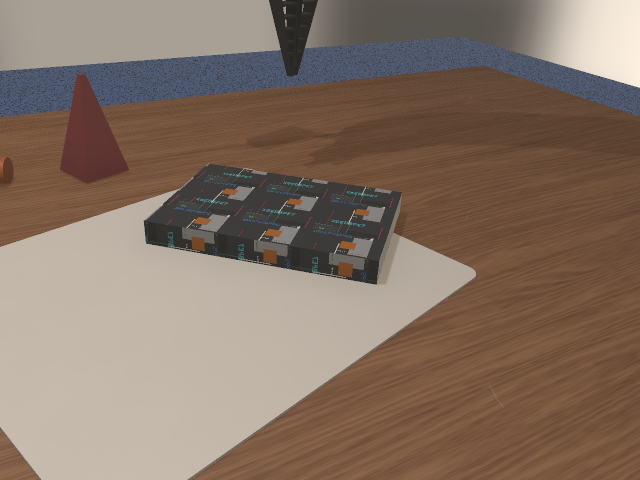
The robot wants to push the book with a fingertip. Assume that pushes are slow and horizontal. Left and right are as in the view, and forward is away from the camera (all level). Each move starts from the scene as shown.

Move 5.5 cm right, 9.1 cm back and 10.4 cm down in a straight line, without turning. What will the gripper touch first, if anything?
The book

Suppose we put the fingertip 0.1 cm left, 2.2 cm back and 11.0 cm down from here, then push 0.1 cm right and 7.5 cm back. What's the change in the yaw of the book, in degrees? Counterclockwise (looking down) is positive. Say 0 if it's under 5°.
0

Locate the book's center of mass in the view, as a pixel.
(281, 216)

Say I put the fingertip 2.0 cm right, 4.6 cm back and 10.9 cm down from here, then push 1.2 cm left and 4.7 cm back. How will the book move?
It slides along with almost no turn.

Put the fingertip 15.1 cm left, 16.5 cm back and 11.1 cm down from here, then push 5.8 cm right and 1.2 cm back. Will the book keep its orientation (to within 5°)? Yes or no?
No

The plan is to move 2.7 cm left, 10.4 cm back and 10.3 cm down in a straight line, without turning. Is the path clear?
No.

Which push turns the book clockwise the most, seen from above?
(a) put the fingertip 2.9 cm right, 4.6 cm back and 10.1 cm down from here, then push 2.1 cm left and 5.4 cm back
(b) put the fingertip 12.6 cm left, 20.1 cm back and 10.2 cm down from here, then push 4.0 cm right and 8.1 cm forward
(b)

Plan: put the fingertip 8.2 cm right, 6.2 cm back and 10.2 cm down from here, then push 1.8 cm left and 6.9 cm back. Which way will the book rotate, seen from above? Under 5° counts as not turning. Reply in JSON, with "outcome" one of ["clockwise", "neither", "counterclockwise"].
{"outcome": "clockwise"}

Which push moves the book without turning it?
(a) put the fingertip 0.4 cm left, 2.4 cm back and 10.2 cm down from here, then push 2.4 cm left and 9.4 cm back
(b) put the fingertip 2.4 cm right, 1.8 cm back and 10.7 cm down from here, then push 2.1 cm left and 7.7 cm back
(b)

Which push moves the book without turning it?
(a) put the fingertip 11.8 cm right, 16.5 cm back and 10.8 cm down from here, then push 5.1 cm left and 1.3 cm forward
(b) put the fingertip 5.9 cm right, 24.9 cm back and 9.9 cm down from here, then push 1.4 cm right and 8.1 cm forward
(a)

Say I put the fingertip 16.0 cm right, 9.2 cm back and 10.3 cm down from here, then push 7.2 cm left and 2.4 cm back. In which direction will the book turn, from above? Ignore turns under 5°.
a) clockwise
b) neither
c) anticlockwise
b
